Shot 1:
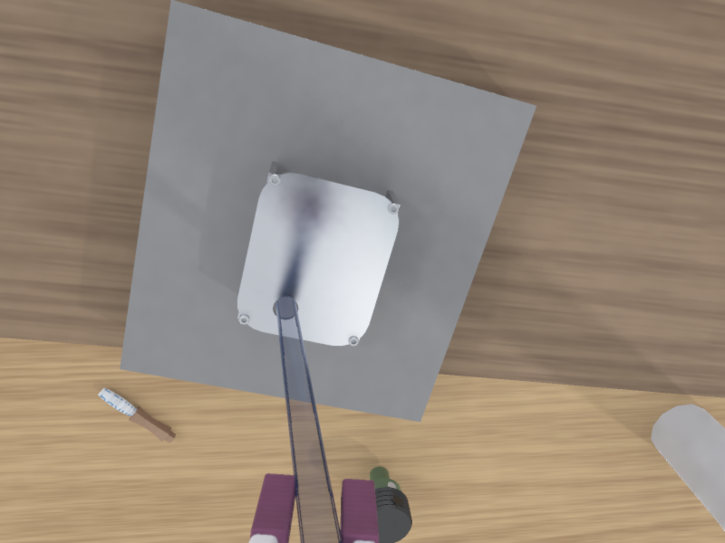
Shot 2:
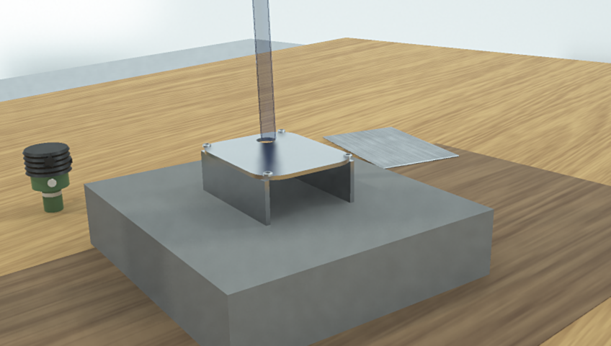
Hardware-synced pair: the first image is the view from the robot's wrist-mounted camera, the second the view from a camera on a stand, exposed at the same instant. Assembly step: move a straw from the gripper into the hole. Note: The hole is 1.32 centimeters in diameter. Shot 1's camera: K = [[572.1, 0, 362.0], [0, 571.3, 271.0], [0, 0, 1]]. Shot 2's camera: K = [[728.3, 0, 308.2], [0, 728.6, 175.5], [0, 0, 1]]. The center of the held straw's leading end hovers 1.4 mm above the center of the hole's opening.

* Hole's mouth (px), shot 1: (285, 308)
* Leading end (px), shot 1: (285, 304)
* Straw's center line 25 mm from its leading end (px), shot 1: (288, 324)
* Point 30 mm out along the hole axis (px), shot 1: (283, 336)
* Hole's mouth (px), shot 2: (265, 139)
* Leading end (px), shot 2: (268, 138)
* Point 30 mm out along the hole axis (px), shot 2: (264, 96)
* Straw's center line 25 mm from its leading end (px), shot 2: (266, 103)
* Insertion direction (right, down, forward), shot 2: [0.01, 0.95, 0.32]
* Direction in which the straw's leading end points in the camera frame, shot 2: [0.03, 0.91, 0.42]
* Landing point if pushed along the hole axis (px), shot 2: (268, 140)
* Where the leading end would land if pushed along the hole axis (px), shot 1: (285, 303)

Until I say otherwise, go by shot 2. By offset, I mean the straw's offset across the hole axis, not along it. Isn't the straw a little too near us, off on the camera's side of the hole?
Yes

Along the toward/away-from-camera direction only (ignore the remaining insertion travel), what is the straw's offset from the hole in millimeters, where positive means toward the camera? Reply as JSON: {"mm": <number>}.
{"mm": 2}

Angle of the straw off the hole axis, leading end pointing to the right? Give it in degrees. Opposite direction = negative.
1

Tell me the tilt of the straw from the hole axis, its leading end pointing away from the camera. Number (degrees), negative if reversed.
6

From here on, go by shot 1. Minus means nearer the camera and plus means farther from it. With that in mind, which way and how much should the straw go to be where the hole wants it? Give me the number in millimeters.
+3 mm

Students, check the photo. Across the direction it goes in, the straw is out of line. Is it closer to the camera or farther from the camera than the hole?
Closer
